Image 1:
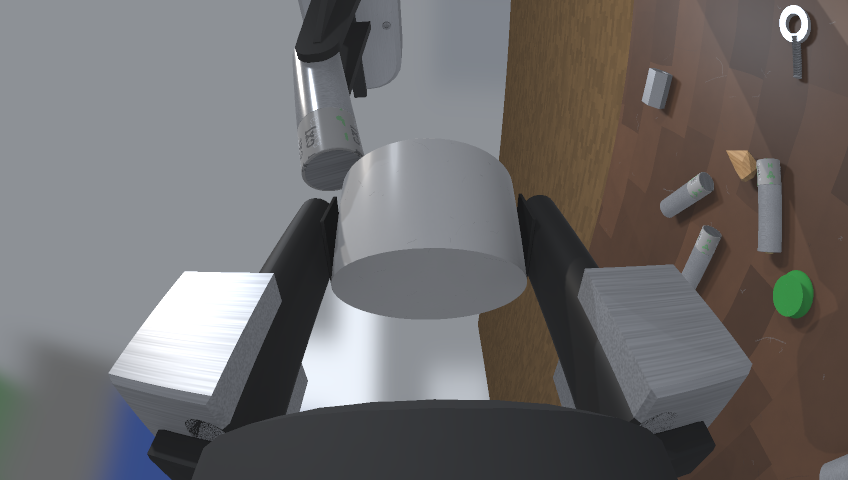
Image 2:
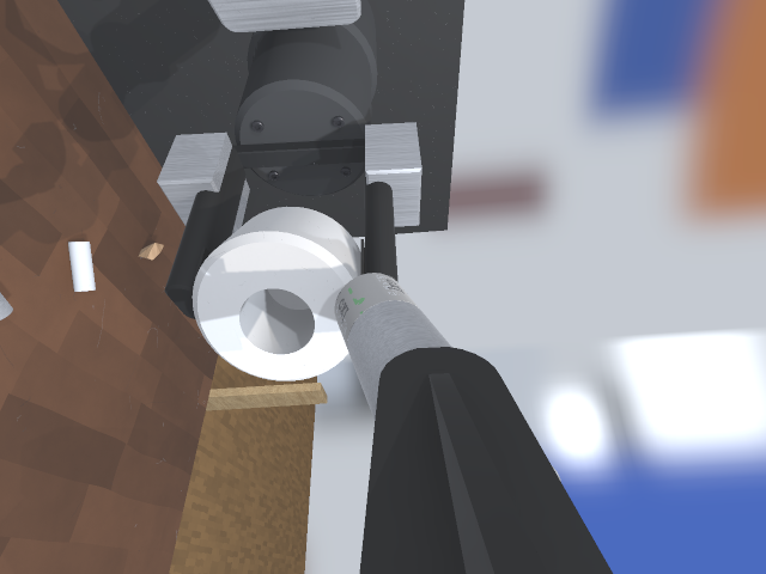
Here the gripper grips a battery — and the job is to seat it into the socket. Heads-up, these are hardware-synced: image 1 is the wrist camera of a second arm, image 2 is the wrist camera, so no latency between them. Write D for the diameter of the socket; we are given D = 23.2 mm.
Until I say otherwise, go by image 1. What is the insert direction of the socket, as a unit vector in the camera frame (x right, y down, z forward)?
[0.01, 0.88, -0.48]
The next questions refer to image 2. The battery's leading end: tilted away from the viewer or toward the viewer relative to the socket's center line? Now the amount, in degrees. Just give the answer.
away, 6°
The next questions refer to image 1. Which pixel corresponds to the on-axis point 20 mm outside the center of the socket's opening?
(426, 148)
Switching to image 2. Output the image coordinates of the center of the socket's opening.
(277, 322)
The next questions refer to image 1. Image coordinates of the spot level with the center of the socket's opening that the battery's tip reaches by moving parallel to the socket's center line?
(332, 185)
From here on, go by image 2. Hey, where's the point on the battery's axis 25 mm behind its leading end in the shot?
(396, 350)
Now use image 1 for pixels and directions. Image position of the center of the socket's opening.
(427, 195)
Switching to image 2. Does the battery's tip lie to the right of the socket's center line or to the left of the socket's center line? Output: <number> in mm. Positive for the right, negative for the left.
25.2
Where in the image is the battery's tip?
(370, 306)
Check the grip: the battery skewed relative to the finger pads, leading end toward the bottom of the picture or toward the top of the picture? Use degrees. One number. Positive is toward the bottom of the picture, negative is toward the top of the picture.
1
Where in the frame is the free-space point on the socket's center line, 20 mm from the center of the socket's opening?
(259, 359)
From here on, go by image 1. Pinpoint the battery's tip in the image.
(334, 171)
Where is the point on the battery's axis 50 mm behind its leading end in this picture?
(319, 80)
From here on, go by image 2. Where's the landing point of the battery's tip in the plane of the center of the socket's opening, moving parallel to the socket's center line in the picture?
(370, 298)
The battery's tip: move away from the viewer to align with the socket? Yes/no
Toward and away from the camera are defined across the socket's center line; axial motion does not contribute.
yes
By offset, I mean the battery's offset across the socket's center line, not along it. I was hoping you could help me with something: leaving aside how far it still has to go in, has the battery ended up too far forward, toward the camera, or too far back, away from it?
forward
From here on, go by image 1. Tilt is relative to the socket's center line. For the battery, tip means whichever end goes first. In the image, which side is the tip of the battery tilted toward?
Right
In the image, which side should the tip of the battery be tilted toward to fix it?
Left
